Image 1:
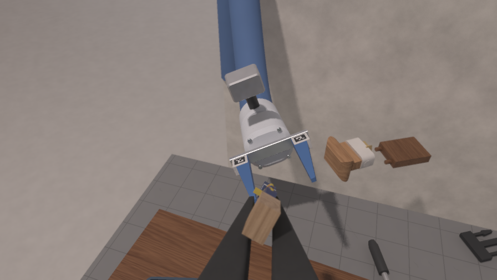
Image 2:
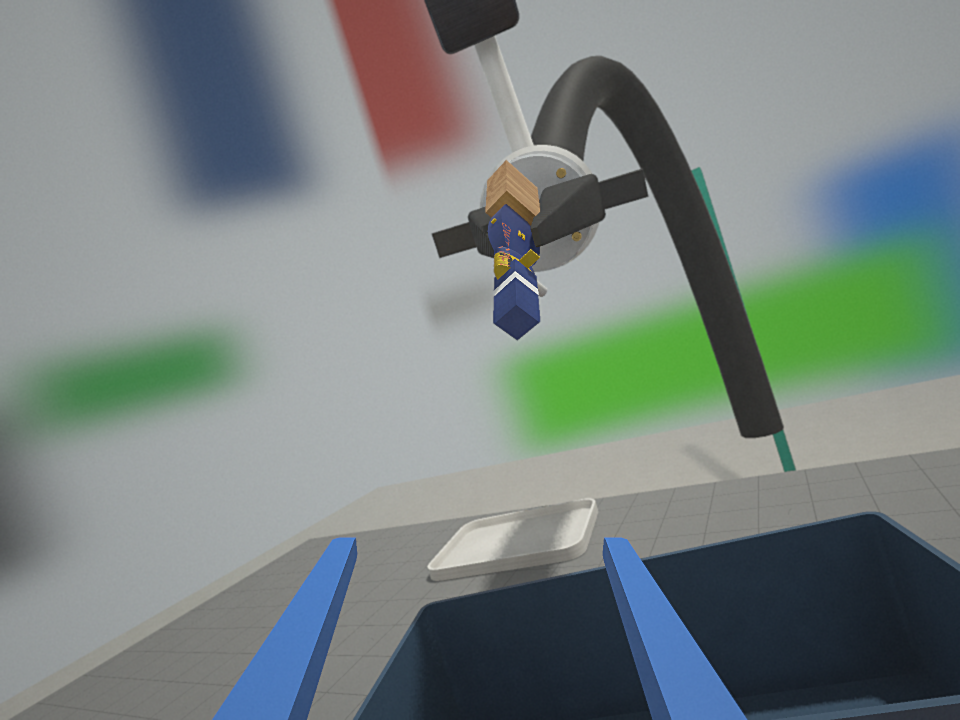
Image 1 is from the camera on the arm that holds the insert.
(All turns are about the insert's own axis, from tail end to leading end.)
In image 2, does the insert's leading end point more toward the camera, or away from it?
Toward

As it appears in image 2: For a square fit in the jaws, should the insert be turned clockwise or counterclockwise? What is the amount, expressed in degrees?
Clockwise, 30 degrees

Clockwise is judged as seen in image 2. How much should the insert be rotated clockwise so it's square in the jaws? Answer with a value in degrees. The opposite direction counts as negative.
30
